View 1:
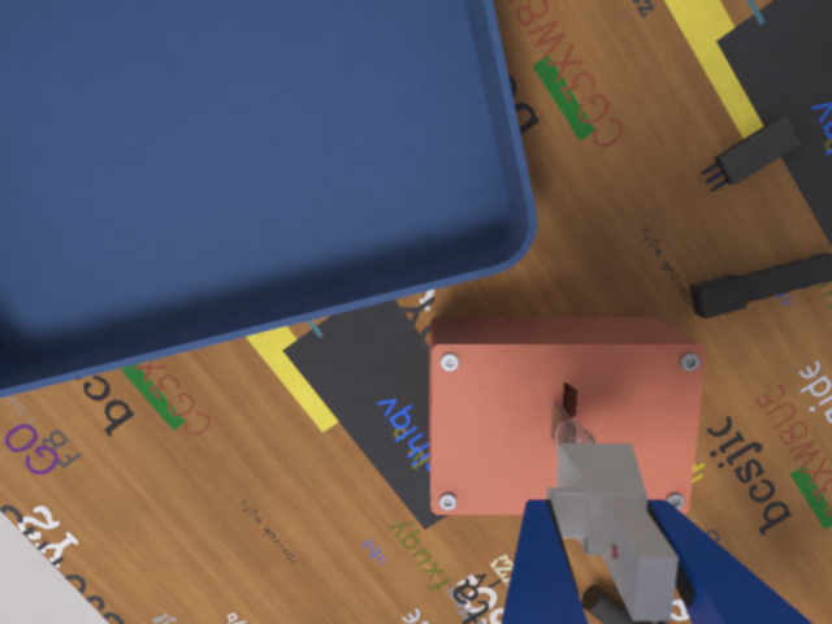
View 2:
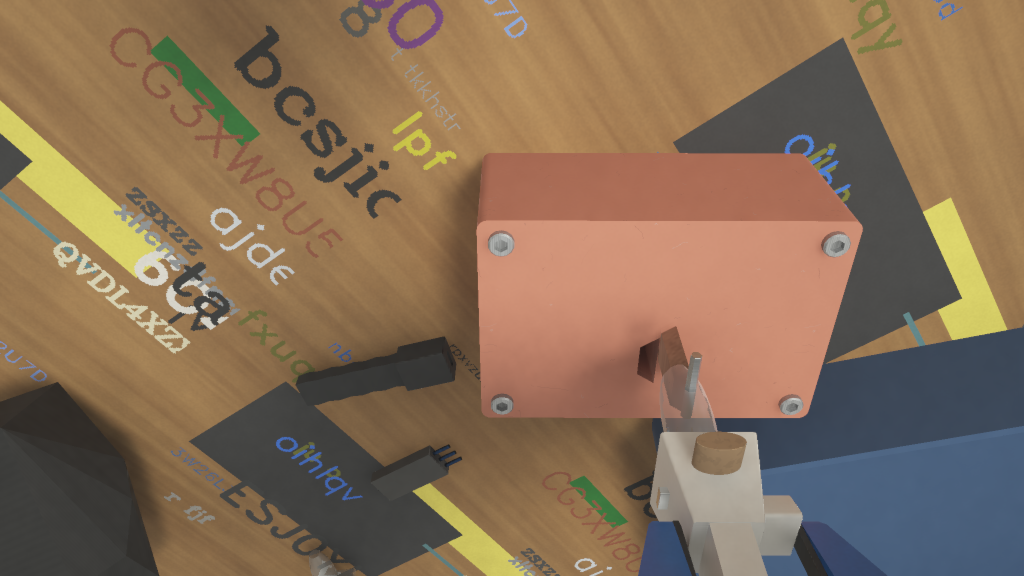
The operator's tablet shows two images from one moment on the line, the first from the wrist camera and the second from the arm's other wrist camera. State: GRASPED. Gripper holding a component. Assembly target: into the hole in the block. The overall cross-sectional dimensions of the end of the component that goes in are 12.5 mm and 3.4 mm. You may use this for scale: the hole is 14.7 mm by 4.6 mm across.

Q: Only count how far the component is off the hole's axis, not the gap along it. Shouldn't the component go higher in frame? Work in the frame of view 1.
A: Yes
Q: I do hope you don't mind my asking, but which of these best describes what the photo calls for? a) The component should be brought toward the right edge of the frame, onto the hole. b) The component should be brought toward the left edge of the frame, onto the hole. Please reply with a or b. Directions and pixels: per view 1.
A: a
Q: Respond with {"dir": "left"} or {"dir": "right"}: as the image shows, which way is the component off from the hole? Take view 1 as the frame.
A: {"dir": "left"}
